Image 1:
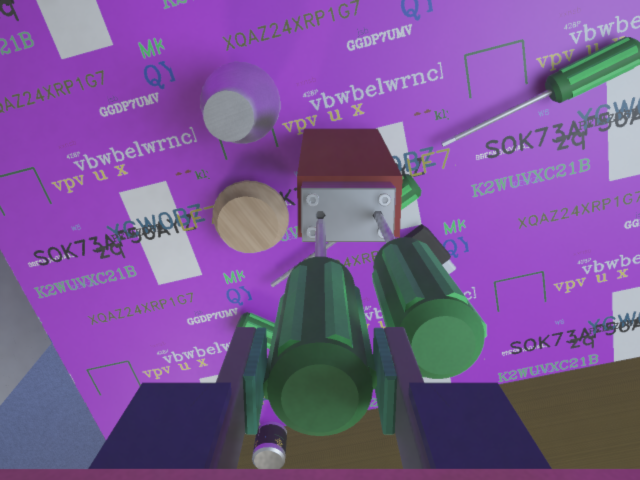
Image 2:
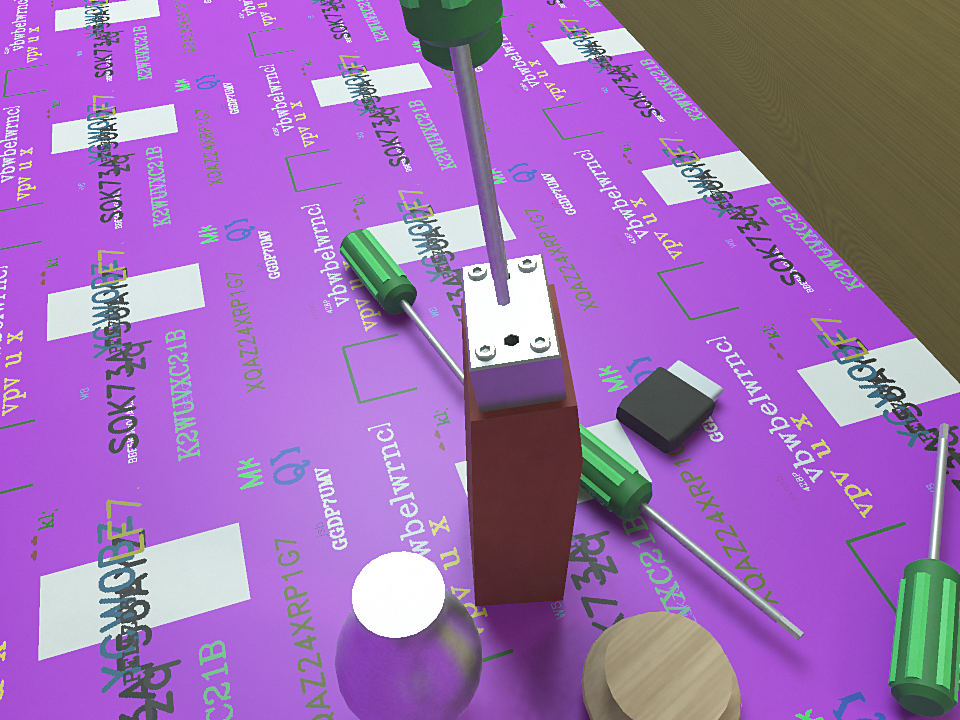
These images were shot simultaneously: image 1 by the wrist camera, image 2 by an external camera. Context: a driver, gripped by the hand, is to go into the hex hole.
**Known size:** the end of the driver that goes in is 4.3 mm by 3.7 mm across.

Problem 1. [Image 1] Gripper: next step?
It's lined up and straight, so push it straight in.
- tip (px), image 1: (320,222)
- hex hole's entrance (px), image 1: (320,215)
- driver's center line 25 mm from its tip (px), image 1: (320,236)
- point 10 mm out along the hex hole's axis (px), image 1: (320,220)
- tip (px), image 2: (503,301)
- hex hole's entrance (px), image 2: (511,340)
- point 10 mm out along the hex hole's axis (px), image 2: (507,316)
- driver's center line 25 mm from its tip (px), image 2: (492,234)
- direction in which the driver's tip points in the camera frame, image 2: [0.15, 0.66, 0.74]
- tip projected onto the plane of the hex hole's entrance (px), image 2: (510,339)
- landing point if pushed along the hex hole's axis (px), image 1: (320,215)
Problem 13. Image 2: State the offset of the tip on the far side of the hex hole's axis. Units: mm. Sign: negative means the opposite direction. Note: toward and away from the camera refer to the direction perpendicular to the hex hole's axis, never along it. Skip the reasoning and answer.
0
